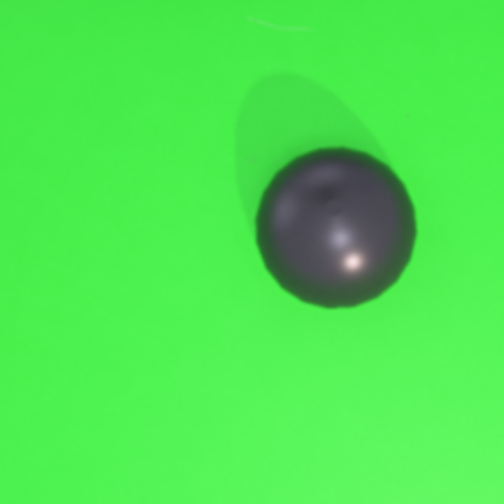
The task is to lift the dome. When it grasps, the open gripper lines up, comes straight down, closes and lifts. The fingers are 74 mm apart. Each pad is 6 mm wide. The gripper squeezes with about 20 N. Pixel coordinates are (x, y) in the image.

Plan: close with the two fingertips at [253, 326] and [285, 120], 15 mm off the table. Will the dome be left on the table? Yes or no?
Yes
